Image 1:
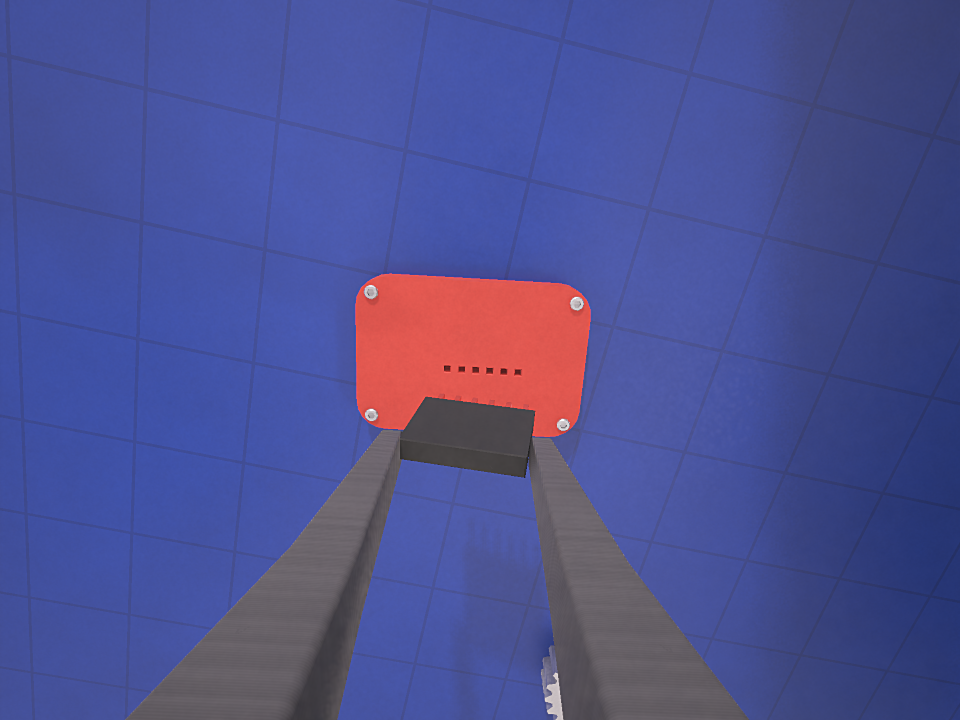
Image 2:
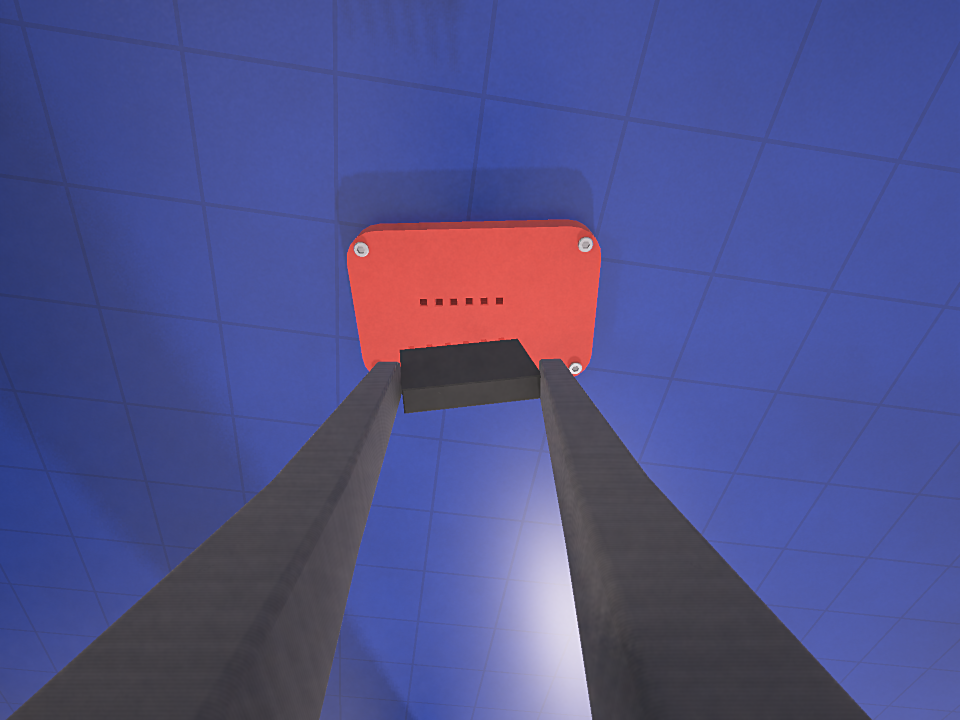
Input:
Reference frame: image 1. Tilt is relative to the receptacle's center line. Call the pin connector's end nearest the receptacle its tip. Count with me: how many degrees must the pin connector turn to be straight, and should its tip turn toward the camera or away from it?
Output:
5 degrees, away from the camera.
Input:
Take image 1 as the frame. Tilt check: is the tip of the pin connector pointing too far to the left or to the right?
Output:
right
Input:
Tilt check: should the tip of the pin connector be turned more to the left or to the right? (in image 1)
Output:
left
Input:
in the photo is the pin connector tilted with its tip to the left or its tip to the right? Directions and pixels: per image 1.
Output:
right
